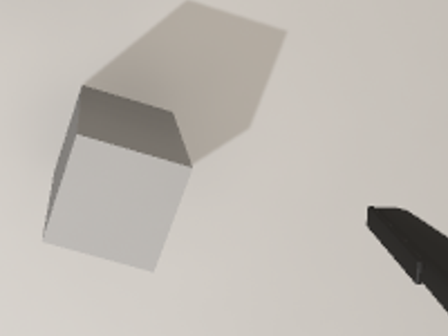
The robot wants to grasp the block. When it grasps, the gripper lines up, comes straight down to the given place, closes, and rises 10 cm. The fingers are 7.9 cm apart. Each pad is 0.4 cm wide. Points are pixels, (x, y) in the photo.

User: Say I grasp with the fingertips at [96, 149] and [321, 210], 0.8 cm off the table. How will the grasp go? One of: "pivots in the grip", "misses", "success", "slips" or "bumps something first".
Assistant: bumps something first
